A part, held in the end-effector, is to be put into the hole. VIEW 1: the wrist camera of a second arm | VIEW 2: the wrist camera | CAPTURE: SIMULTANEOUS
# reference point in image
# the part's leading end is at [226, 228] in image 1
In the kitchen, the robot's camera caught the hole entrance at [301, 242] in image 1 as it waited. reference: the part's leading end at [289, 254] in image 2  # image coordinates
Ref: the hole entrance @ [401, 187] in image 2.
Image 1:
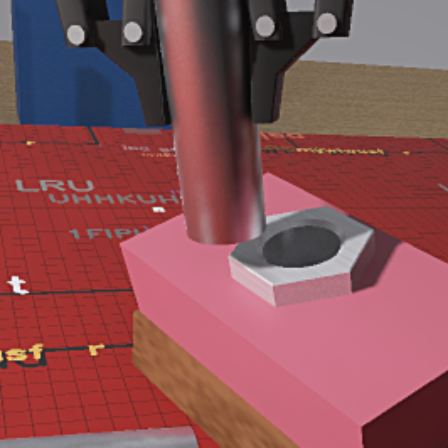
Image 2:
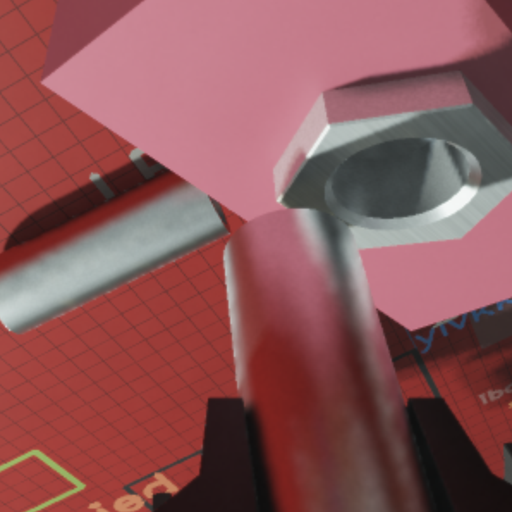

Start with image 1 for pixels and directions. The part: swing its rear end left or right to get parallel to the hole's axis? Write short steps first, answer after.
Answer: Tip at [226, 228]
50 mm back along its center line: [206, 44]
If it were straight, that would be at [192, 53]
The difference has a component of 14.5 px right
At about 3.94 px/mm, that's 14.5 / 3.94 = 3.7 mm
Its rear end leans asin(3.7 / 50) = 4° that way, so its tip points left
Answer: Left

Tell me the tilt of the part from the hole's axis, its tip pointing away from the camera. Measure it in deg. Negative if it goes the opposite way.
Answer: -8

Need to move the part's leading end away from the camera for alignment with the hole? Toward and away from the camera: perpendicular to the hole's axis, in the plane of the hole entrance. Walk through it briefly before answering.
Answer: Image 1: tip at [226, 228], hole at [301, 242]
Image 2: tip at [289, 254], hole at [401, 187]
Let g be the gap along the axis, d the offset away from image 1's camera, and s the offset to the right in image 1
s ≈ -21.3 mm
In image 1 it looks 6.8 mm out along the axis: 0.85 g + 0.52 d + 0.03 s = 6.8
In image 2 it looks 7.7 mm out along the axis: 0.81 g - 0.58 d + 0.09 s = 7.7
Solving: g = 10.2 mm, d = -2.4 mm
Answer: Yes

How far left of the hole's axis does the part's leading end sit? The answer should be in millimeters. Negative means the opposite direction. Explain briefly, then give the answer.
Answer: Tip at [226, 228], hole at [301, 242]
Gap along the axis ≈ 10.2 mm
Pushed straight in, it lands at [232, 258]
Its miss has a component of 70.5 px left
Scale that way ≈ 3.31 px/mm
Offset = 70.5 / 3.31 = 21.3 mm
Answer: 21.3

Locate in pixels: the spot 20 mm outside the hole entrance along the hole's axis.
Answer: [293, 182]

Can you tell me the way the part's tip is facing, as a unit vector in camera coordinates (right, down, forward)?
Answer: [0.07, 0.81, 0.58]

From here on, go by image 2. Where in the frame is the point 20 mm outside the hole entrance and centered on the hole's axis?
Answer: [427, 287]

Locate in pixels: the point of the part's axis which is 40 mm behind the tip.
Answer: [336, 487]

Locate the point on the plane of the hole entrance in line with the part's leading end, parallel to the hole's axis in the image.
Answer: [284, 207]

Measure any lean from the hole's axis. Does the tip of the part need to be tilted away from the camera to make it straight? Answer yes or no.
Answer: no

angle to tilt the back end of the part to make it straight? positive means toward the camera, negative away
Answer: -7°
